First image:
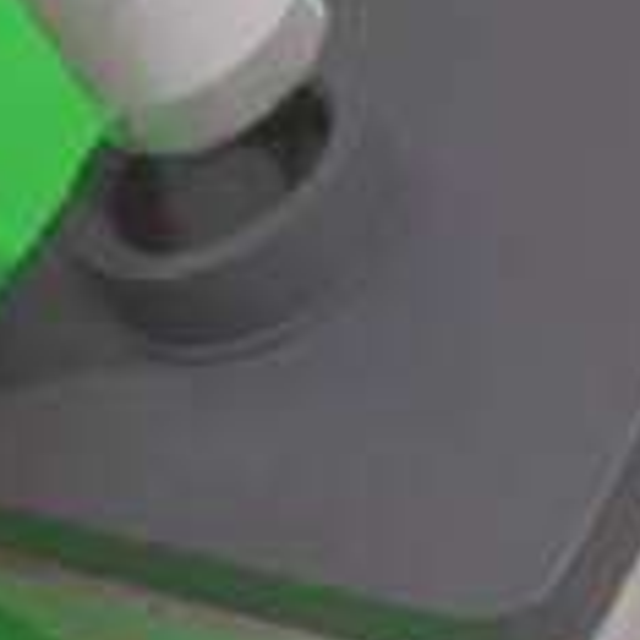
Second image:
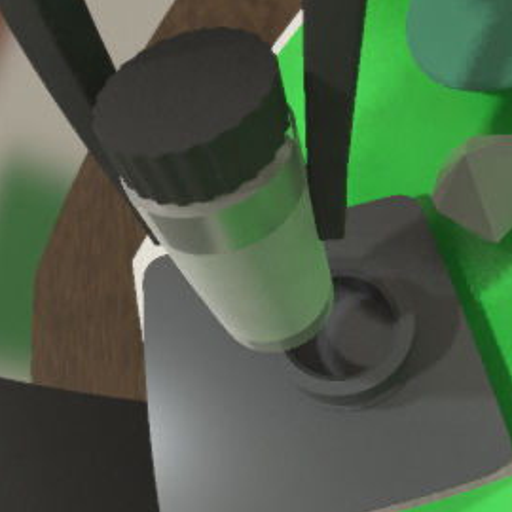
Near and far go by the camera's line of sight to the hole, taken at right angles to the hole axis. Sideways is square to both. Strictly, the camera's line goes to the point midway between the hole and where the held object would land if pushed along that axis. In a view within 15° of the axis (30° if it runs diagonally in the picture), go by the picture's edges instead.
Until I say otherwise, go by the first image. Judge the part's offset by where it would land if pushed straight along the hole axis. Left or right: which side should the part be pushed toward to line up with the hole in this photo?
left

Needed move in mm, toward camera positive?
-14 mm
